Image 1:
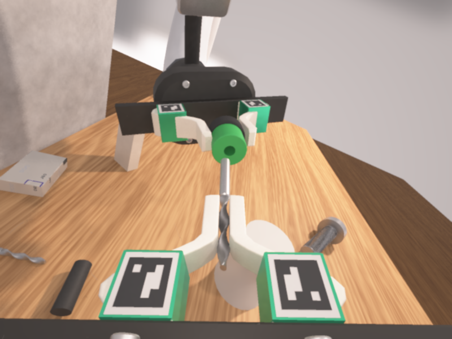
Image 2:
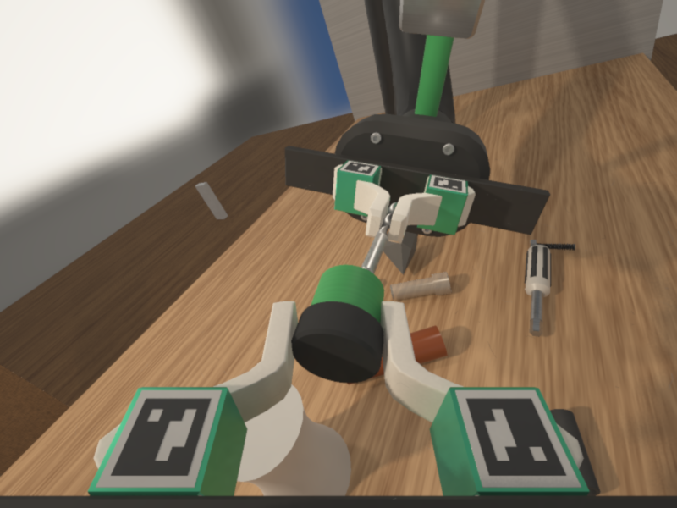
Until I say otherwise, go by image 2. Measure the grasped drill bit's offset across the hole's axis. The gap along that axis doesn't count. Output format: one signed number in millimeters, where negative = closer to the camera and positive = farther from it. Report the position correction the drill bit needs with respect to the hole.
-0.9

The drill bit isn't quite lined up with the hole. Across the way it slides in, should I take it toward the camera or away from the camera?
toward

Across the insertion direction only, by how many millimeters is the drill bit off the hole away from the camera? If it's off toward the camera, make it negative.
+0.9 mm

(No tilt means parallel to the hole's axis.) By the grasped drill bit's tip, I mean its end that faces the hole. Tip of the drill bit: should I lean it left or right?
Right.

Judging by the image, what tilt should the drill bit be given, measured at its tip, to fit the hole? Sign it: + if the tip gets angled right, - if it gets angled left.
7°

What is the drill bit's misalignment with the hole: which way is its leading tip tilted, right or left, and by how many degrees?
Left, 7 degrees

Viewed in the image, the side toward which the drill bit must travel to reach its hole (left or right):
Left

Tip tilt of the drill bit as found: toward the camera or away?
As found, the tip is tilted 7° toward the camera.
